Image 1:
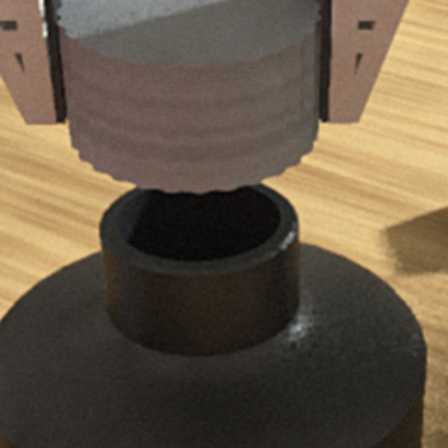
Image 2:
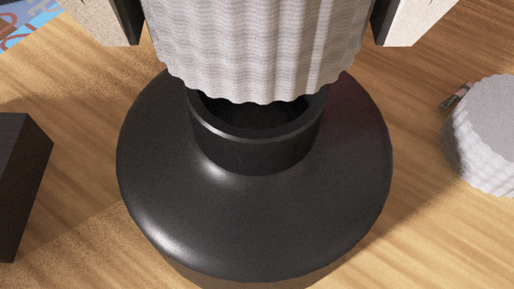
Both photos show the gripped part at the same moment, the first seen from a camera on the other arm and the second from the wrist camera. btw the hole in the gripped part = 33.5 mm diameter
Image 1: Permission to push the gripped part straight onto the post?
Yes. It's lined up and straight, so guide it straight on.
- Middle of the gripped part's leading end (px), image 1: [195, 129]
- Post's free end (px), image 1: [199, 218]
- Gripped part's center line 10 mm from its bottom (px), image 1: [192, 68]
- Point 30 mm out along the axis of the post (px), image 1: [189, 40]
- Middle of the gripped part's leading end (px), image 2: [257, 22]
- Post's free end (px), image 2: [256, 79]
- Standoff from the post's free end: 15.7 mm
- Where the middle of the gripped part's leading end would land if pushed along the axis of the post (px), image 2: [255, 79]
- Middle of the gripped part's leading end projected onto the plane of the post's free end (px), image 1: [200, 218]
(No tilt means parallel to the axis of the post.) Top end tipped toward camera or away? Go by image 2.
away
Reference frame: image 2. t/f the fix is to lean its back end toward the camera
true
